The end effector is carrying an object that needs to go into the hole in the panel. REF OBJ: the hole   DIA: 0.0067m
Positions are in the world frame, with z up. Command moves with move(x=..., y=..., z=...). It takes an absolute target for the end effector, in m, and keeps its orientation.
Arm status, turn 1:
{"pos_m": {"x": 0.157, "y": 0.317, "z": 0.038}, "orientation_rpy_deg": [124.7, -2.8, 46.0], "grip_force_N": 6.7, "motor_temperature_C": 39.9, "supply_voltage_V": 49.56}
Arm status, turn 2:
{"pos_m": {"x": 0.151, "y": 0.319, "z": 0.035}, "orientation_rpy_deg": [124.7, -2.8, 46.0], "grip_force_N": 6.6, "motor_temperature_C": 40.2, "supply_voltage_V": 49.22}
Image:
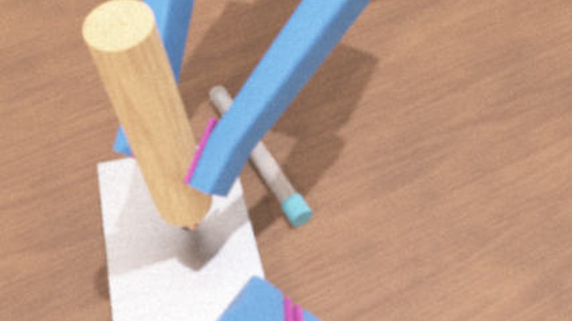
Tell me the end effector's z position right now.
0.035
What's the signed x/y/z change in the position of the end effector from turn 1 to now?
{"x": -0.006, "y": 0.002, "z": -0.003}
